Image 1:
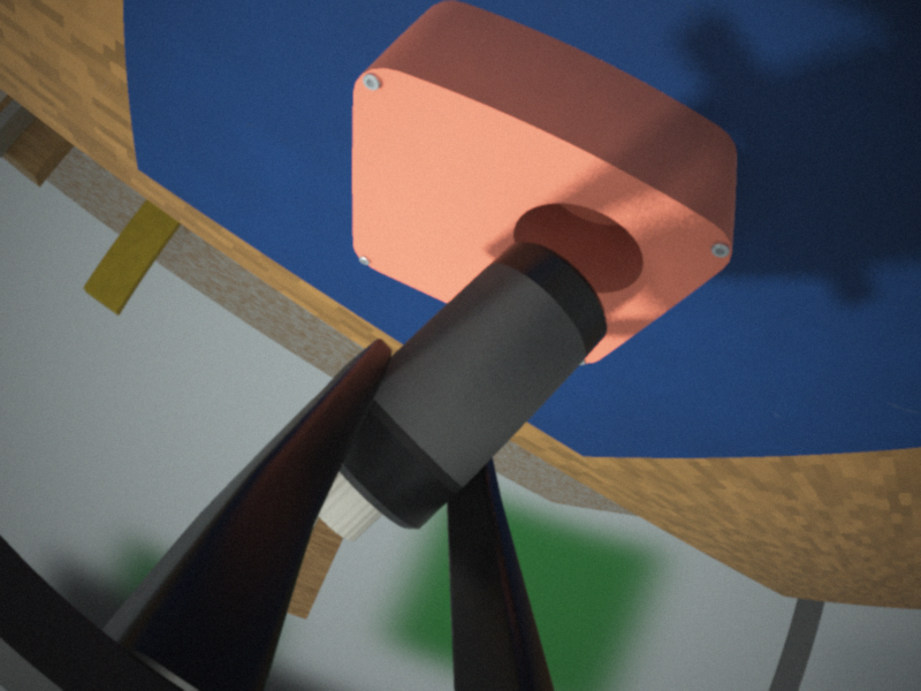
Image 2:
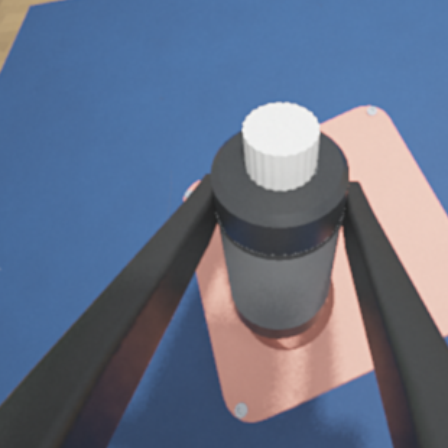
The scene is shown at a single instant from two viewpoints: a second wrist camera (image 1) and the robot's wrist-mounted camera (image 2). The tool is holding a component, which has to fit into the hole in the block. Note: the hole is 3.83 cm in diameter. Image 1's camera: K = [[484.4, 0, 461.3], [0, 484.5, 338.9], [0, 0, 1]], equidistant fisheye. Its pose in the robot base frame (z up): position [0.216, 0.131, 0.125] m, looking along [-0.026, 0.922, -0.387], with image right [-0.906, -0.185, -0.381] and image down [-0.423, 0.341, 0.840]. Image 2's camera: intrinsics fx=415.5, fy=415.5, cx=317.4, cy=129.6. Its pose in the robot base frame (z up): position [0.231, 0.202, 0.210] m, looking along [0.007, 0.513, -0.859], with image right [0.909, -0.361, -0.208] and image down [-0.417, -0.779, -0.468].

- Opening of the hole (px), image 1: [577, 252]
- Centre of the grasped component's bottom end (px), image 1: [559, 288]
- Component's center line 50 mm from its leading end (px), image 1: [424, 423]
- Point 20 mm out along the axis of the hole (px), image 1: [557, 309]
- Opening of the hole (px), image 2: [287, 295]
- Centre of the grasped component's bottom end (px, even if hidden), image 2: [280, 291]
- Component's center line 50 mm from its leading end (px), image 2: [281, 211]
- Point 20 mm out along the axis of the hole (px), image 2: [271, 288]
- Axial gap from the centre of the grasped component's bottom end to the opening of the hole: 14.1 mm
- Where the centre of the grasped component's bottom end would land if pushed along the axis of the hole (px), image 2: [290, 295]
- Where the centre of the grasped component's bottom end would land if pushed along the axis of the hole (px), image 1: [573, 249]
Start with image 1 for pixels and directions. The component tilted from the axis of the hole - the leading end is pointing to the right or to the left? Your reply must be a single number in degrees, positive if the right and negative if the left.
23
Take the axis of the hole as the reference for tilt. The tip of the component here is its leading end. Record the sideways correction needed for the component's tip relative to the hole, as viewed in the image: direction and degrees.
Left, 23°
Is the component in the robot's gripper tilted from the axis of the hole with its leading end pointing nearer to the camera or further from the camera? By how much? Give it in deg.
Nearer, 7 degrees
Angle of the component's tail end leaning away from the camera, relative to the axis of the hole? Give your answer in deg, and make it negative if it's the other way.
7
